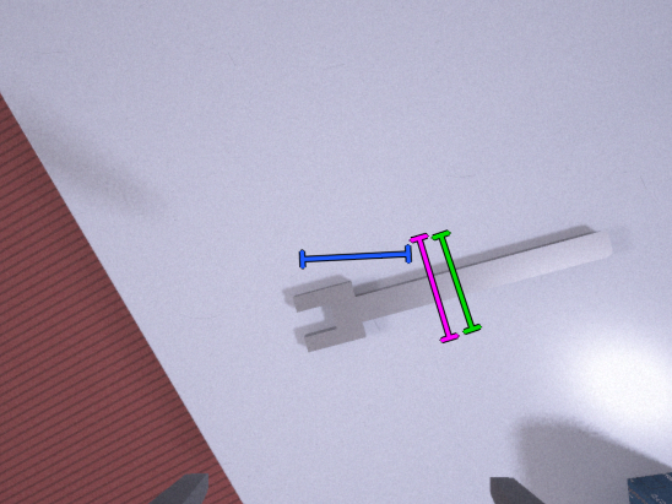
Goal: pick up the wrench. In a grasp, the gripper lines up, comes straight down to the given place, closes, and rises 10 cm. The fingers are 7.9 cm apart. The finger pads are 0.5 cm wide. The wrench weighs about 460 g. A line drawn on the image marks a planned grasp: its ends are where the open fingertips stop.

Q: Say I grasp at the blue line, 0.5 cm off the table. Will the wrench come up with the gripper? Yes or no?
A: No
